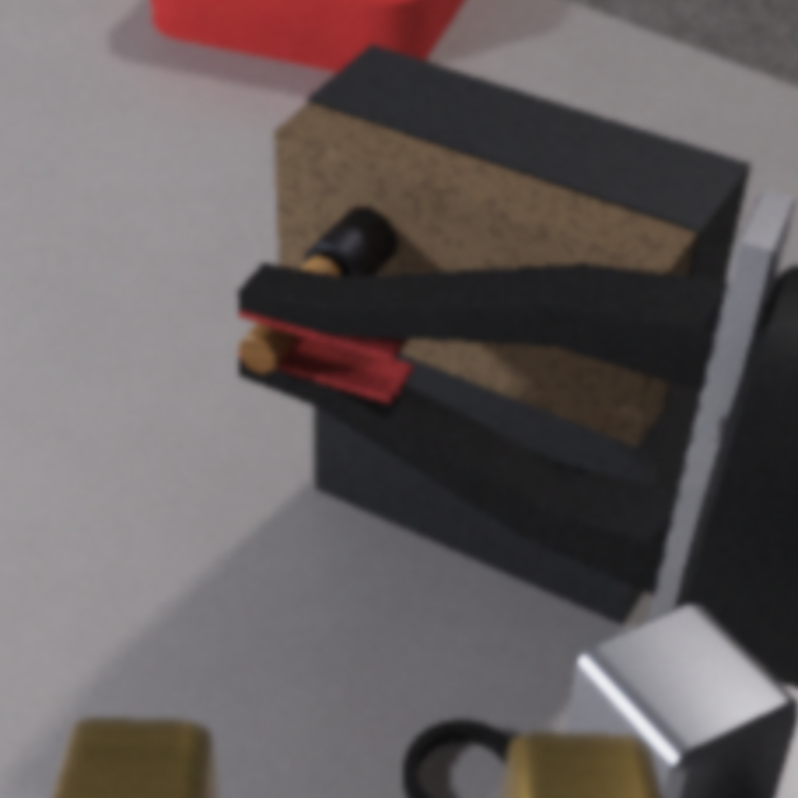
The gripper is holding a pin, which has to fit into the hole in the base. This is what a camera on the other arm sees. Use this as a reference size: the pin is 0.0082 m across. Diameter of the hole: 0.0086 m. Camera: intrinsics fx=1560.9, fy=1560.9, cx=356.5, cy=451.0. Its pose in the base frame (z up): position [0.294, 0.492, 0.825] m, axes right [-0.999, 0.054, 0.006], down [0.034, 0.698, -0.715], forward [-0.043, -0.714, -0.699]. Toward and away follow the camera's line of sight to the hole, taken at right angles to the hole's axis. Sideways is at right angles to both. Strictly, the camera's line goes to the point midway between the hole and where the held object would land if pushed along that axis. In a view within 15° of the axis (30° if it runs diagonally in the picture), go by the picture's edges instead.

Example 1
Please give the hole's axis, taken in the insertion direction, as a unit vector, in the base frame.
[-0.57, -0.82, 0.00]
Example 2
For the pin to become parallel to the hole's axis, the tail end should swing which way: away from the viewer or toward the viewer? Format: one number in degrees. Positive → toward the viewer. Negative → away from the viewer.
-9
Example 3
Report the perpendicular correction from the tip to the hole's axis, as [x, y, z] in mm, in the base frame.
[0.0, 0.0, -1.8]
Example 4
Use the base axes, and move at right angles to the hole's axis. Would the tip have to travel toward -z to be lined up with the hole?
Yes
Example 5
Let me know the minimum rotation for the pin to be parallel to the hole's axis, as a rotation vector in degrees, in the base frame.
[-4, 3, -8]
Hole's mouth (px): (331, 273)
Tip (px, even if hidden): (323, 274)
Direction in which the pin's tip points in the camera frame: [0.39, -0.58, 0.72]
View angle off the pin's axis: 40 deg
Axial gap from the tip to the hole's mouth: 3.0 mm
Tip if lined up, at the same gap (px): (323, 280)
